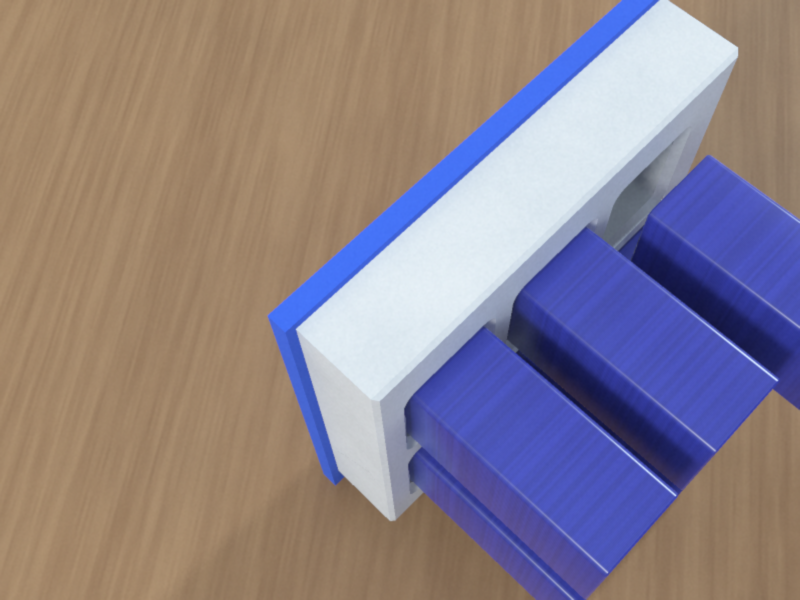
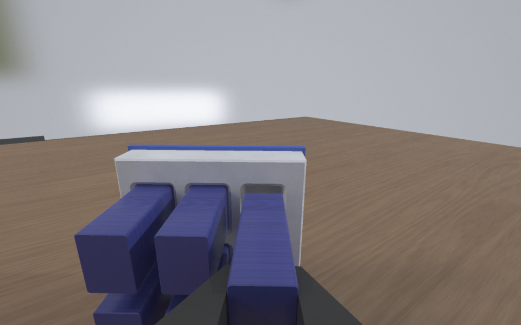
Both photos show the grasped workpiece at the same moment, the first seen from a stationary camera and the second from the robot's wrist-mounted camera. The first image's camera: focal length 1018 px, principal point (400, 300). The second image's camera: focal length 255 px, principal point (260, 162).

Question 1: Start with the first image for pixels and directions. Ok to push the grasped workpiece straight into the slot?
Yes. It's lined up and straight, so slide it straight in.
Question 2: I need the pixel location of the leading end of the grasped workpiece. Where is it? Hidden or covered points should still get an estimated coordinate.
(665, 215)
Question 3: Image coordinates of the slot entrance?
(641, 198)
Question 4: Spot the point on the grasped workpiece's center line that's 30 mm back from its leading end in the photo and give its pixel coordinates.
(775, 299)
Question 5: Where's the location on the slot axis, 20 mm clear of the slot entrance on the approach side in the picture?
(712, 252)
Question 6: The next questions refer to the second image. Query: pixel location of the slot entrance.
(262, 210)
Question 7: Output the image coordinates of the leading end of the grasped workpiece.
(263, 216)
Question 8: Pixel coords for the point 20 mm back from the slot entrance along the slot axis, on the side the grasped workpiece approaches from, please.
(262, 229)
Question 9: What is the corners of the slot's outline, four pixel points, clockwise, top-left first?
(243, 186), (283, 187), (281, 233), (244, 233)
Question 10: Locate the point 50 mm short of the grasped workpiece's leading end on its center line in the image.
(262, 283)
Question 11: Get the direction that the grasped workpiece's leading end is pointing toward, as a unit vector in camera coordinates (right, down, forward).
[0.02, -0.29, 0.96]
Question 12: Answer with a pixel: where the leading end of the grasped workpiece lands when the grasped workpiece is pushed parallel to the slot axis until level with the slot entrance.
(263, 210)
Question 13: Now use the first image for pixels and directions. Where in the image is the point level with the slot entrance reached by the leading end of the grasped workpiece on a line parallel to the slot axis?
(641, 197)
